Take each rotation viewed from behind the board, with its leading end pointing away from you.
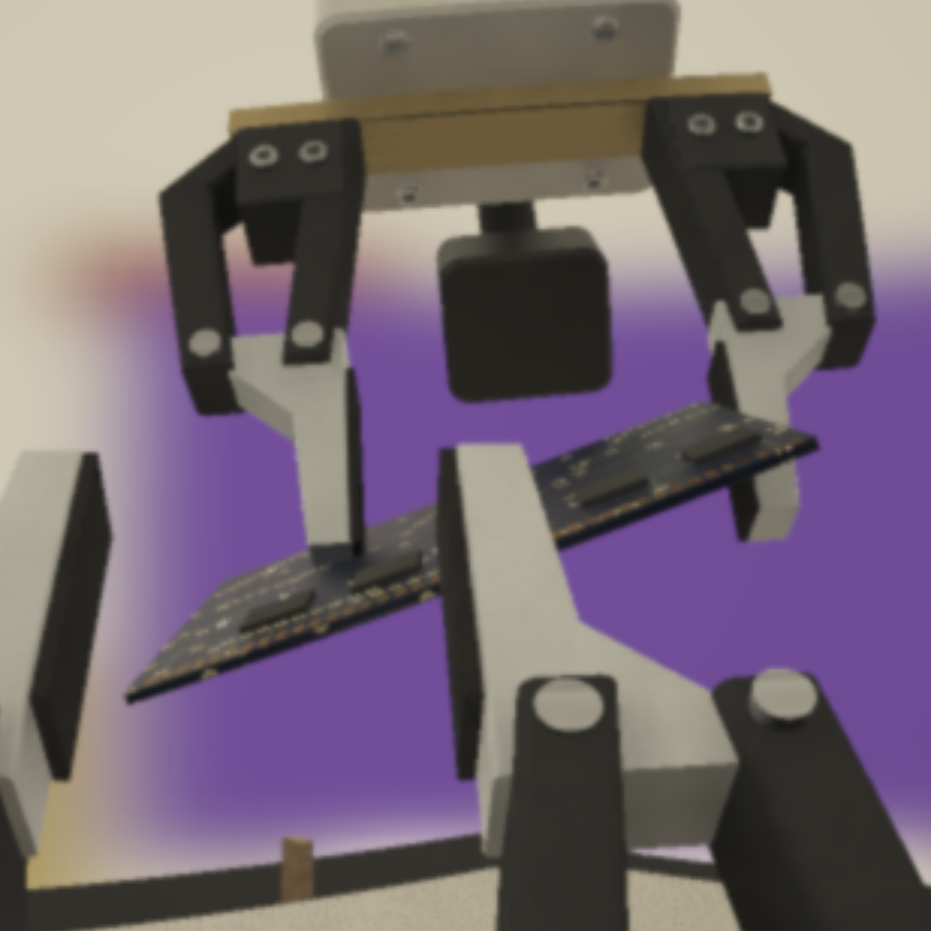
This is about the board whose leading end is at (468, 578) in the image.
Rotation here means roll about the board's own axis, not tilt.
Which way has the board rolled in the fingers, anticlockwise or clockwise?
clockwise
